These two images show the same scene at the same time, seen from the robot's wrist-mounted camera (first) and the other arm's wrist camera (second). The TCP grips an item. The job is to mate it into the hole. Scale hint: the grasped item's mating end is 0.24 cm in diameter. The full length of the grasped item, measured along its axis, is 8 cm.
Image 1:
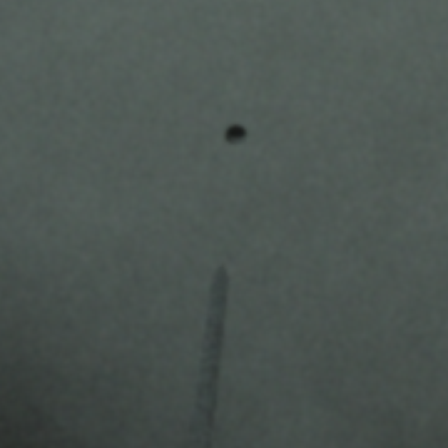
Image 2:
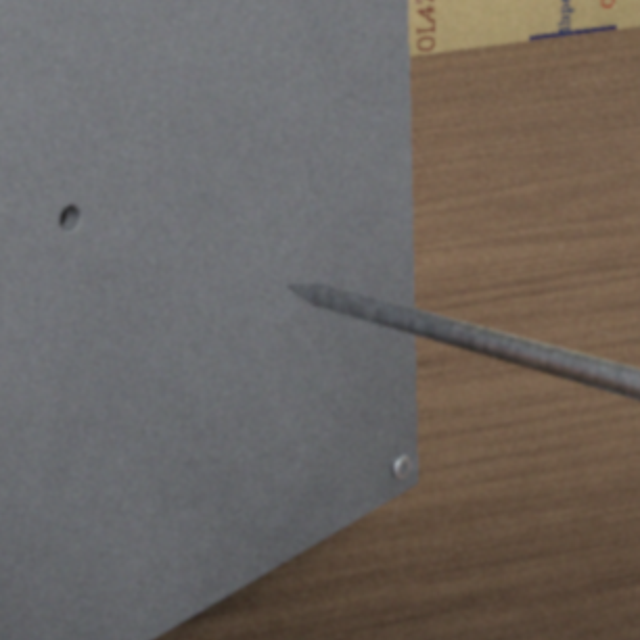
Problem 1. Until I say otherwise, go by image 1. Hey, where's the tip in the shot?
[221, 265]
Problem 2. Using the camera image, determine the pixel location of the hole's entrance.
[236, 136]
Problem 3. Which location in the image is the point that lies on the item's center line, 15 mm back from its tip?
[212, 341]
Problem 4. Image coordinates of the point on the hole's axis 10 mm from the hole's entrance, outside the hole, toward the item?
[232, 167]
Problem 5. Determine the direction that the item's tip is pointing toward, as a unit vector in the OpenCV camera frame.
[0.00, -0.30, 0.95]
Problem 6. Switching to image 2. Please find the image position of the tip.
[288, 286]
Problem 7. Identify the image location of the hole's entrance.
[70, 218]
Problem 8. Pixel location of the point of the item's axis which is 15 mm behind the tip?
[423, 324]
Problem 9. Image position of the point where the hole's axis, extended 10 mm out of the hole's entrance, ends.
[124, 233]
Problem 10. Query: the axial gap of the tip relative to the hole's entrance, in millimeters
34
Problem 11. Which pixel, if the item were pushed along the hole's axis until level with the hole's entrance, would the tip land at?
[71, 225]
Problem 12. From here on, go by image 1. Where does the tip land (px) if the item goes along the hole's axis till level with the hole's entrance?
[236, 141]
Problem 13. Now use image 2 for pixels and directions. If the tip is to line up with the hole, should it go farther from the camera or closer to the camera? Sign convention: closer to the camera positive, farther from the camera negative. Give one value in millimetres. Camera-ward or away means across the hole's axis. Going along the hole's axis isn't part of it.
0
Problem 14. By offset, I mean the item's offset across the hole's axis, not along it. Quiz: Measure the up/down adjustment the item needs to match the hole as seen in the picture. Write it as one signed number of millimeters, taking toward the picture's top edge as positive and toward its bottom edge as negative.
+1 mm
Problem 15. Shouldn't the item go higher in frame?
Yes
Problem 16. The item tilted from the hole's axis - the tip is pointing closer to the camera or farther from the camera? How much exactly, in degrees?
0°
